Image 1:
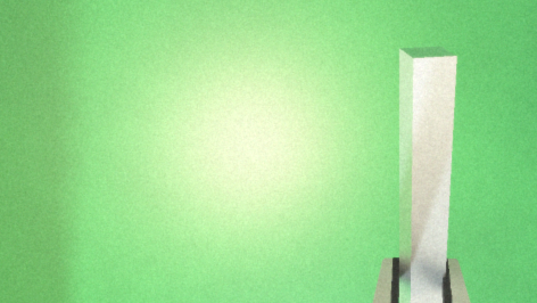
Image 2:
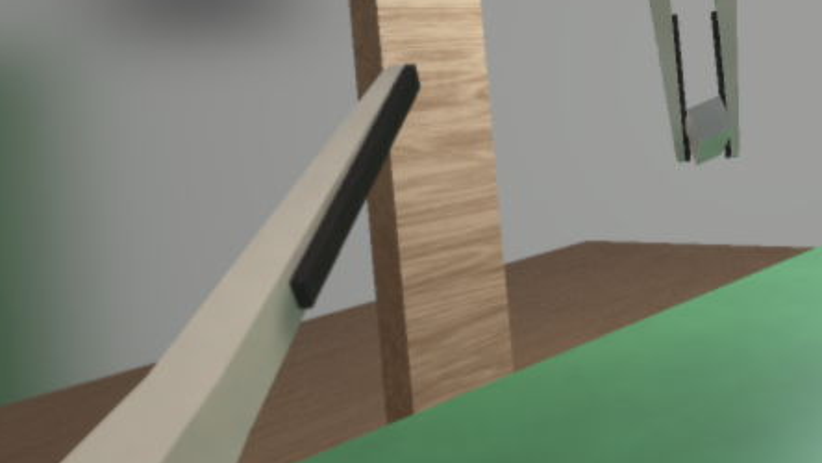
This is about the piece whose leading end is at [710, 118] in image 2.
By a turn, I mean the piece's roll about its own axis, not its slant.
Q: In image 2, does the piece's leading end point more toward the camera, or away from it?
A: toward
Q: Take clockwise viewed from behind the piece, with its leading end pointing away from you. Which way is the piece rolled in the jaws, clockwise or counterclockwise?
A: clockwise
